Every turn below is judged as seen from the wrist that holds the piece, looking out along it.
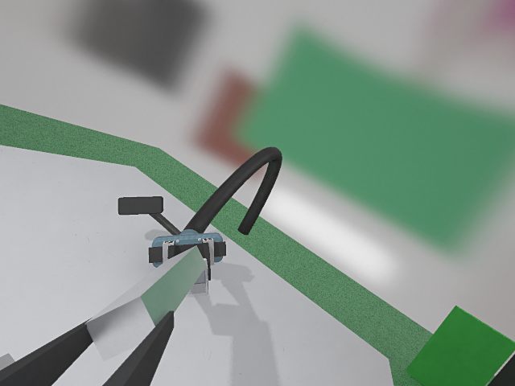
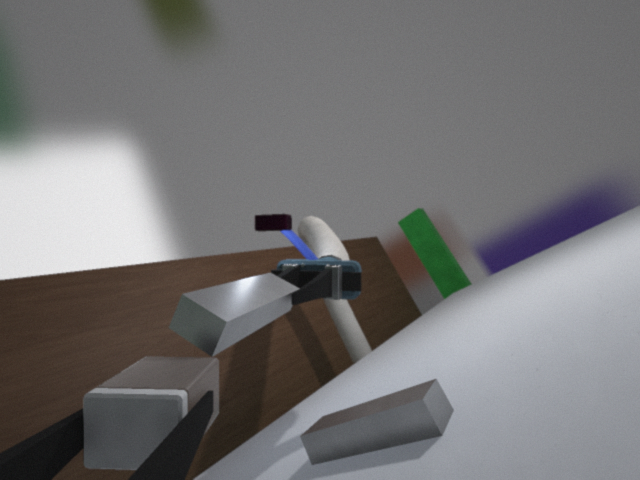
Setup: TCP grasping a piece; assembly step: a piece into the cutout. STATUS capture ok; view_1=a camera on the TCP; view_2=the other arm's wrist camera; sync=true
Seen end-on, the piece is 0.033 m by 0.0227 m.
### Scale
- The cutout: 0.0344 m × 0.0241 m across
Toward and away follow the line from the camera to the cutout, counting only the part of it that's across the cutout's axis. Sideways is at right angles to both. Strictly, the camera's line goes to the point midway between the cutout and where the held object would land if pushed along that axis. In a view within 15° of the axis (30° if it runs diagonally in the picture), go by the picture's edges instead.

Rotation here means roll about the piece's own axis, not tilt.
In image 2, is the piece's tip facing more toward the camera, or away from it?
toward
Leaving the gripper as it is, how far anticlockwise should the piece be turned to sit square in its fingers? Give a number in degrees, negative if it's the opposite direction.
-25
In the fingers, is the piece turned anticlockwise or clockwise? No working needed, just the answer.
anticlockwise
